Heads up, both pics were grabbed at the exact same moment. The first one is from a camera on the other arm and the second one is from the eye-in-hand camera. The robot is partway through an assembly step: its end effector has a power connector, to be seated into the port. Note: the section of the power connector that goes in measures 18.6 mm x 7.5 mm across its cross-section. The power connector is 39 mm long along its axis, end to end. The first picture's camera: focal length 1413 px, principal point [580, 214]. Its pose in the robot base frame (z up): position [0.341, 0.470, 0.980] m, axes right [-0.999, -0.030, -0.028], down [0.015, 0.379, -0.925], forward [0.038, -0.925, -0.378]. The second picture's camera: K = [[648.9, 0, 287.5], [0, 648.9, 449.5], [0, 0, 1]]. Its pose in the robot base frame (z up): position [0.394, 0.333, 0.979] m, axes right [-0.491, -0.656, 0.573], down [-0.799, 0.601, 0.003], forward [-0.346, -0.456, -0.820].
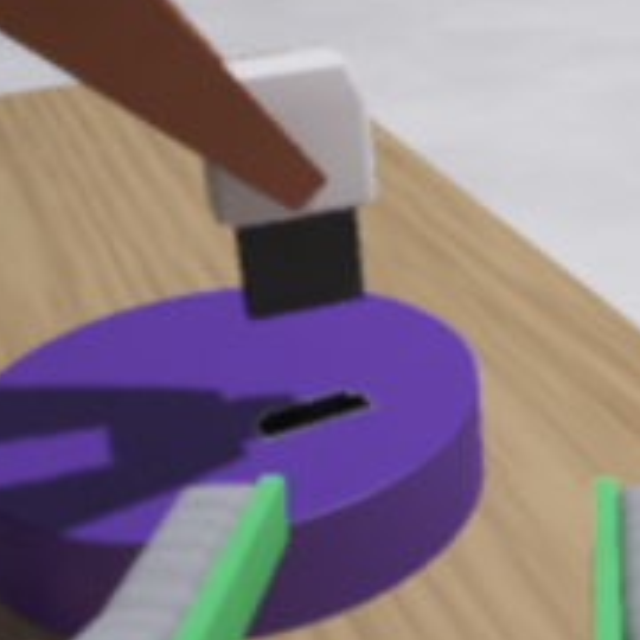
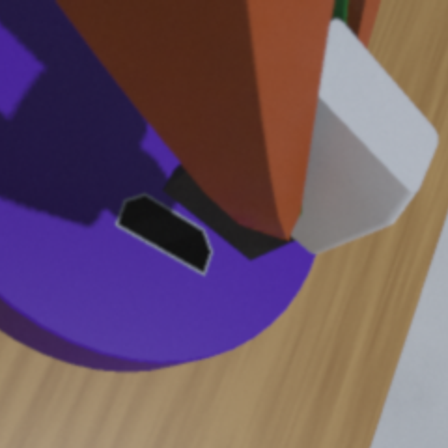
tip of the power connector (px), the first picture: [303, 301]
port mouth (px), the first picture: [312, 412]
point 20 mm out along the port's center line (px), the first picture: [299, 305]
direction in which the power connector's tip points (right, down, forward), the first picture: [0.03, 0.93, 0.38]
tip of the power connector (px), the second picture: [216, 210]
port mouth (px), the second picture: [168, 231]
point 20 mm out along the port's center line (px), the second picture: [217, 199]
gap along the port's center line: 21.8 mm
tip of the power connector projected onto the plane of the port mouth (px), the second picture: [162, 243]
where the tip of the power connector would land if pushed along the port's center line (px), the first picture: [316, 420]

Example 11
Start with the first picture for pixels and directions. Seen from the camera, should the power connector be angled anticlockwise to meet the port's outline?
Yes

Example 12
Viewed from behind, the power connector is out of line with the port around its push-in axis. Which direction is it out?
Clockwise

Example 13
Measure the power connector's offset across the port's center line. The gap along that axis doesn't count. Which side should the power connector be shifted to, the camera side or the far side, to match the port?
The far side, 2.8 mm.

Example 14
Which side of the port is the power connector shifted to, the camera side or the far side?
The camera side, 2.8 mm.
